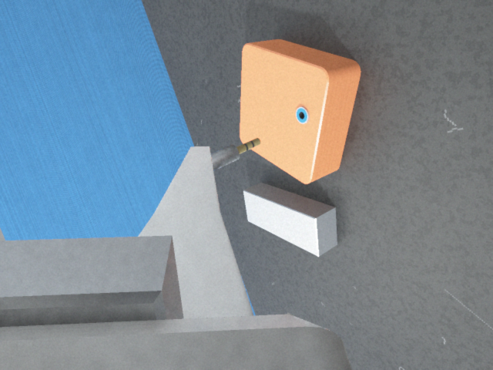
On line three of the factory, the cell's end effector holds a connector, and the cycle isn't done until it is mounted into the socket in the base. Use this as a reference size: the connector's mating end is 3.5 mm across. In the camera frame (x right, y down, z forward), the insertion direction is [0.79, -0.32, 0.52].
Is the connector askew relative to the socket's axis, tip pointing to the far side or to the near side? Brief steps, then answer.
If it were straight, the connector would be seen about 54° from end-on
It's seen about 59° from end-on
Its tail end leans 59 - 54 = 5° to the far side, so its tip points to the near side
Answer: near side
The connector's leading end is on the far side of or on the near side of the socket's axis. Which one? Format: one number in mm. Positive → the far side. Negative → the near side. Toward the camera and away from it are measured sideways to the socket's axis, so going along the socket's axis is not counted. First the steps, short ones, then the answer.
Tip at (259,140), socket at (301,115)
Gap along the axis ≈ 38.2 mm
Pushed straight in, it lands at (314,122)
Its miss has a component of 10.7 px to the near side
Scale that way ≈ 1.34 px/mm
Offset = 10.7 / 1.34 = 8.0 mm
Answer: -8.0
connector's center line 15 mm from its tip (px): (233,152)
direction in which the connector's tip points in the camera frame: [0.80, -0.41, 0.43]
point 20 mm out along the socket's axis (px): (274,123)
